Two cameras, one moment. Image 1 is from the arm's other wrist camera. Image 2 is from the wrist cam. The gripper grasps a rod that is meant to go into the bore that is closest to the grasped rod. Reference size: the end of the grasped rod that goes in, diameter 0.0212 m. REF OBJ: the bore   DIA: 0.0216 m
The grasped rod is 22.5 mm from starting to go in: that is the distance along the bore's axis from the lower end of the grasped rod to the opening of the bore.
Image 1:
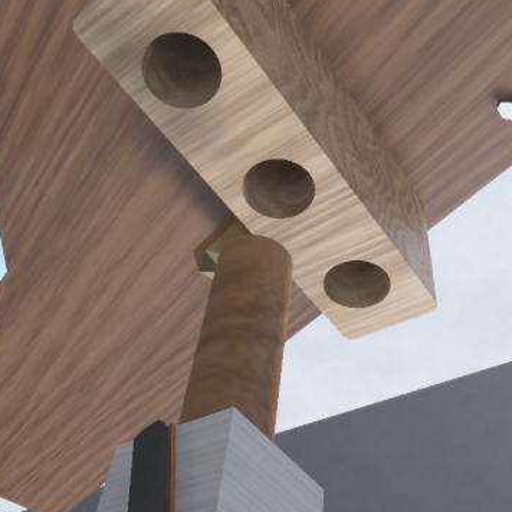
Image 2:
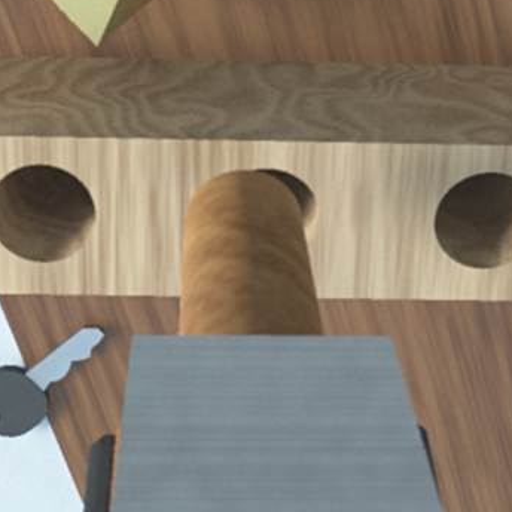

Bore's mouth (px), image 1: (278, 189)
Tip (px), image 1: (255, 263)
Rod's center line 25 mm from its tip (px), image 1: (243, 329)
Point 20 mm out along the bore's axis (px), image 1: (272, 233)
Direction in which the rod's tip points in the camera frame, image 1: [0.16, -0.66, 0.73]
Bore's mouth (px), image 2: (266, 217)
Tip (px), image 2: (243, 224)
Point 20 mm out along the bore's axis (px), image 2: (269, 263)
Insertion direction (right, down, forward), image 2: [-0.03, -0.32, 0.95]
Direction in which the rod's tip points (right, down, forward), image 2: [-0.04, -0.32, 0.95]
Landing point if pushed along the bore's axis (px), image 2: (241, 175)
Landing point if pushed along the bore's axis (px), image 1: (263, 214)

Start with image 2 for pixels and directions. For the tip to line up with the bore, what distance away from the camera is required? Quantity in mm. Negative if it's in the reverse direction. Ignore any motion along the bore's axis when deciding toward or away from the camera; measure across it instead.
9.5

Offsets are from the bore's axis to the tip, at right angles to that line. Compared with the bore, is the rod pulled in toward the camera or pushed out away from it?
Pulled in

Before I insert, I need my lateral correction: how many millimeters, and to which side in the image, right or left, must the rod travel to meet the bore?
4.4 mm, right

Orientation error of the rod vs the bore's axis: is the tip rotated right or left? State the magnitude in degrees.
1 degree left
